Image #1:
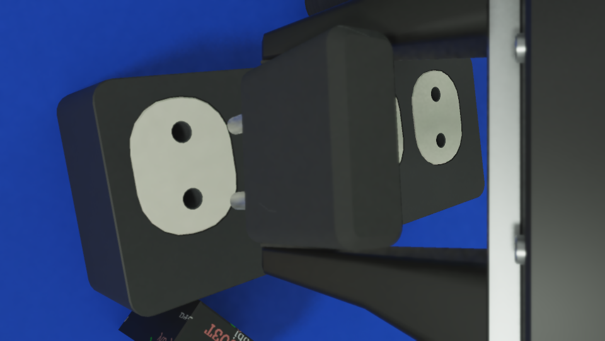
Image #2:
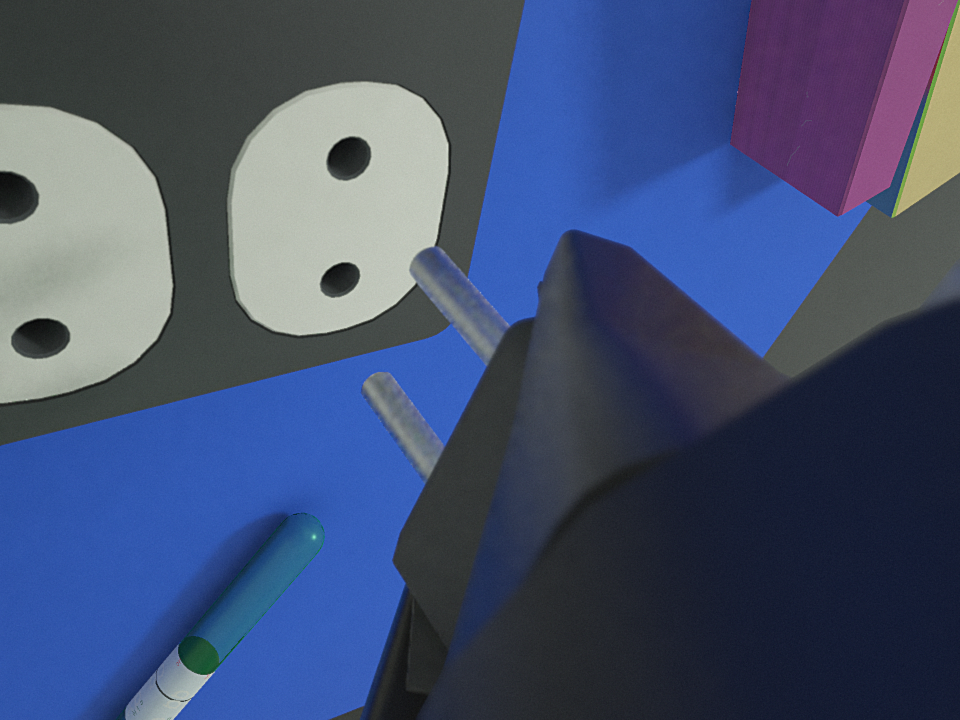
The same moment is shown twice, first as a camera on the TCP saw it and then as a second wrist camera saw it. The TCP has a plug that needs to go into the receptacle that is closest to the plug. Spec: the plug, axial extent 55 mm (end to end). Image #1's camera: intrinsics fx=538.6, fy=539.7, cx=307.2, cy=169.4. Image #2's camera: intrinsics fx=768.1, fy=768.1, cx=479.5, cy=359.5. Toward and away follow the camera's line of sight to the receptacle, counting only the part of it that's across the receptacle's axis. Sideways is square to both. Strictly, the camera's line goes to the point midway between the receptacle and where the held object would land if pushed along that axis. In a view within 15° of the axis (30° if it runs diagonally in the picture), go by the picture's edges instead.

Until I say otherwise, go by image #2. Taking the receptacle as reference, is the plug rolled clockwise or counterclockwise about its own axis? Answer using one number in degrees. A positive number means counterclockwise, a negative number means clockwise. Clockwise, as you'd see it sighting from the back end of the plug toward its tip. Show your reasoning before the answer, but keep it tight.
Across its tip, its midline runs from (382, 327) to (411, 322)
Matched to the receptacle, that would run from (382, 329) to (412, 319)
So it's rolled about 10° clockwise
Answer: -10
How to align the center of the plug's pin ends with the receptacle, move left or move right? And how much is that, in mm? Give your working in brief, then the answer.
Tip at (397, 324), receptacle at (344, 223)
Gap along the axis ≈ 21.4 mm
Pushed straight in, it lands at (324, 225)
Its miss has a component of 17.7 px left
Scale that way ≈ 7.52 px/mm
Offset = 17.7 / 7.52 = 2.4 mm
Answer: Right, 2.4 mm
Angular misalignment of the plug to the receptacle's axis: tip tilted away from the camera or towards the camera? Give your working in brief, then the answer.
Tip at (397, 324)
20 mm back along its center line: (496, 451)
If it were straight, that would be at (486, 445)
The difference has a component of 12.2 px away from the camera
At about 4.83 px/mm, that's 12.2 / 4.83 = 2.5 mm
Its back end leans asin(2.5 / 20) = 7° that way, so its tip points towards the camera
Answer: Towards
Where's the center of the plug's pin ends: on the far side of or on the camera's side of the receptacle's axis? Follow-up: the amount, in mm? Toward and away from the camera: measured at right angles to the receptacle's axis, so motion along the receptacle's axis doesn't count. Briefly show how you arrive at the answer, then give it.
Image #2: tip at (397, 324), receptacle at (344, 223)
Image #1: tip at (235, 163), receptacle at (187, 165)
Let g be the gap along the axis, d the offset away from image #2's camera, and s the offset to the right in image #2
s ≈ -2.3 mm
In image #2 it looks 12.7 mm out along the axis: 0.65 g + 0.76 d + 0.01 s = 12.7
In image #1 it looks 11.9 mm out along the axis: 0.44 g - 0.61 d - 0.66 s = 11.9
Solving: g = 21.4 mm, d = -1.6 mm
Answer: Camera's side, 1.6 mm
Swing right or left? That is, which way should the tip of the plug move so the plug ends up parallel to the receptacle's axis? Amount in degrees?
Right, 1 degree
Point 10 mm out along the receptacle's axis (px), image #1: (204, 165)
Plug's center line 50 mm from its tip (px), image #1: (357, 138)
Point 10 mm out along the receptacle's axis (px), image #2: (376, 265)
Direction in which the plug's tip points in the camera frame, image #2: [-0.57, -0.68, 0.47]
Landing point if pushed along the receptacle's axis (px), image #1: (196, 164)
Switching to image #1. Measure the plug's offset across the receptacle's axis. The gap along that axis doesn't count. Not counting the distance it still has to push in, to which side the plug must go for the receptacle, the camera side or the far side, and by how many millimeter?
To the camera side, 2.8 mm.
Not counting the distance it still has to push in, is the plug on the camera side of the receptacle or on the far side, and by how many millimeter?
On the far side, 2.8 mm.
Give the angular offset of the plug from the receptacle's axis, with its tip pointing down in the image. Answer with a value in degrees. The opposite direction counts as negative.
+4
